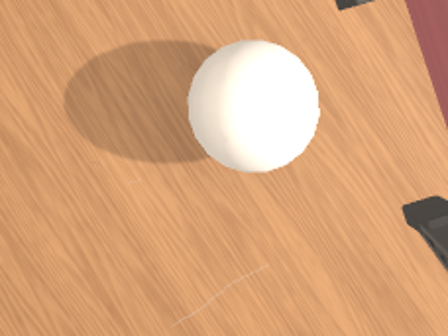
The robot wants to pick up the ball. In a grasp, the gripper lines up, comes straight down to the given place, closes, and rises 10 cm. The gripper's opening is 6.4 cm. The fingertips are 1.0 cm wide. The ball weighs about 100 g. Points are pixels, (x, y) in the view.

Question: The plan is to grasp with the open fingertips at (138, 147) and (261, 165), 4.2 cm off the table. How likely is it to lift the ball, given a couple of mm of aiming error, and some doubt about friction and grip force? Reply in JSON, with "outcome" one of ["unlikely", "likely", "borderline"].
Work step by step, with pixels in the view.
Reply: Way in: a finger hits the ball at (267, 158).
Answer: {"outcome": "unlikely"}
